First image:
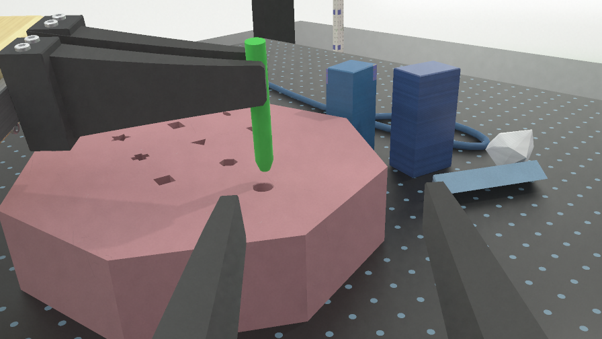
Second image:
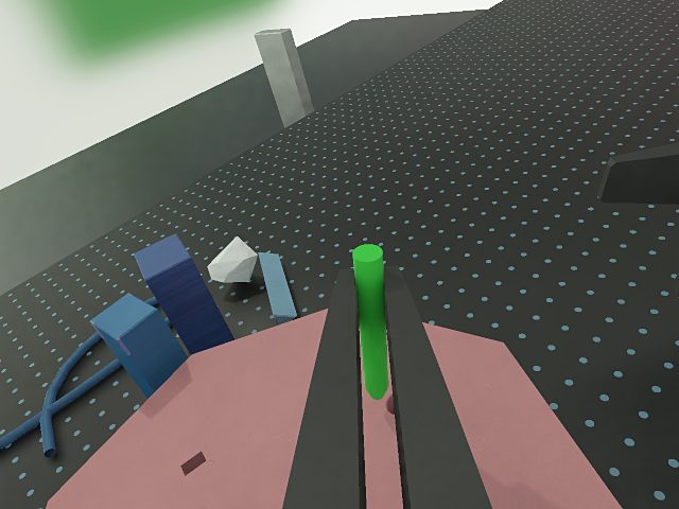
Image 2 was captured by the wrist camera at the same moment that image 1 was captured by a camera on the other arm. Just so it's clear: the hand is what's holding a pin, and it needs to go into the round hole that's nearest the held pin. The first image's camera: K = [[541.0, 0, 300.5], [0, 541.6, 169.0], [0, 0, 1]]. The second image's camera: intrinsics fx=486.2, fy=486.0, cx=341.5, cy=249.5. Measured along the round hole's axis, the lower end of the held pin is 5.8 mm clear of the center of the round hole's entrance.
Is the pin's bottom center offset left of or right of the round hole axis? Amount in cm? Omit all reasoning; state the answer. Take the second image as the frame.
Left, 0.63 cm
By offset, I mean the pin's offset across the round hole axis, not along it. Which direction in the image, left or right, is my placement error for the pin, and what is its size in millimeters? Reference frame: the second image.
Left, 6.3 mm
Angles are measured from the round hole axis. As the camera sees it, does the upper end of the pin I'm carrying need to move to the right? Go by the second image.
No
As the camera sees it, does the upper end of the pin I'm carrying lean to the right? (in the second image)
Yes
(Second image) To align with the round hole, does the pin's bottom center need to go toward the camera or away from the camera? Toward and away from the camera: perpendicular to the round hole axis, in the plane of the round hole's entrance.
Toward
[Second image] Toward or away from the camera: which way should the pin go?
Toward the camera
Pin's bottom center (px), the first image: (265, 168)
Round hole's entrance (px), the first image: (262, 186)
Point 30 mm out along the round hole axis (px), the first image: (258, 123)
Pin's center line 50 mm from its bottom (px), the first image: (256, 64)
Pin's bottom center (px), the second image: (377, 394)
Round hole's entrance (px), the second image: (399, 403)
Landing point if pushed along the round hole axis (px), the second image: (380, 404)
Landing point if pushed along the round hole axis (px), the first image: (265, 180)
